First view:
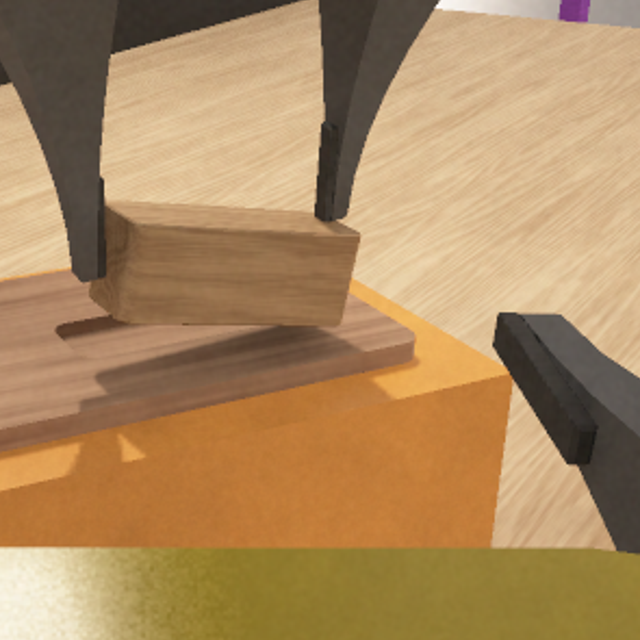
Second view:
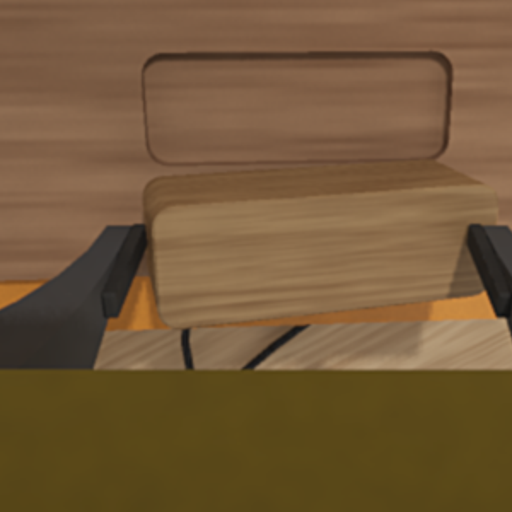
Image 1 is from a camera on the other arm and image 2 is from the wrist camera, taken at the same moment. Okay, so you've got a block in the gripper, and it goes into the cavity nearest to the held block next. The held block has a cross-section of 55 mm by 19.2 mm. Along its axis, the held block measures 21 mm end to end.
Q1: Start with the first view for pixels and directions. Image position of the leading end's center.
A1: [216, 310]
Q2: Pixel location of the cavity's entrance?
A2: [179, 321]
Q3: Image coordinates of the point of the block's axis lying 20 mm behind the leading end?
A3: [234, 220]
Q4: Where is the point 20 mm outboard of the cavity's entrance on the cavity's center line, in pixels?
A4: [180, 239]
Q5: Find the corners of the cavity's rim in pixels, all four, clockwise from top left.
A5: [49, 326], [263, 286], [308, 316], [84, 360]
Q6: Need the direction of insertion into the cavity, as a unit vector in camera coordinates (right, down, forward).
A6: [0.02, 0.91, 0.41]
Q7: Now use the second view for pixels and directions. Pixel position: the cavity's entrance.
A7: [299, 109]
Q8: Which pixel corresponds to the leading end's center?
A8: [301, 219]
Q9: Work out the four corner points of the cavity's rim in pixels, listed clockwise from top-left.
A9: [139, 52], [454, 50], [447, 161], [147, 166]
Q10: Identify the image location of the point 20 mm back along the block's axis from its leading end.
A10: [334, 254]
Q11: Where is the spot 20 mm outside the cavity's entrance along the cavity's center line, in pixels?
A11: [307, 129]
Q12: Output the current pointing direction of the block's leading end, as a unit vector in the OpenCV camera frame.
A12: [-0.26, -0.29, 0.92]
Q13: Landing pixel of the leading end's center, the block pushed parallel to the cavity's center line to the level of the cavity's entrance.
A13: [297, 204]
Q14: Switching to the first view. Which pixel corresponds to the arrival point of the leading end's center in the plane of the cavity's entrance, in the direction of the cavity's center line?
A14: [215, 351]
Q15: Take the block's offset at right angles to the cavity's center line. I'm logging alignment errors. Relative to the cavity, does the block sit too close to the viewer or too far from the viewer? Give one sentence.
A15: It sits too close to the viewer.
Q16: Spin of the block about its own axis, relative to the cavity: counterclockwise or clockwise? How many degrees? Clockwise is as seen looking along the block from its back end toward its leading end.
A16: 0°
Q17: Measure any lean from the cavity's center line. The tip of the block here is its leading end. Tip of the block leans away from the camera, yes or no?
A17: No
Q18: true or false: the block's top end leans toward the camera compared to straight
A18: false
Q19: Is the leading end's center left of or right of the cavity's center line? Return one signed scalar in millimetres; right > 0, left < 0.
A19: 8.2
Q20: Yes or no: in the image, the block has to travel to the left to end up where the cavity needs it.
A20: Yes
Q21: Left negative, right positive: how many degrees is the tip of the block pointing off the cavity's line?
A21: -9°
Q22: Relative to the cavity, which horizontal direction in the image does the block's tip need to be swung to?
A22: Right
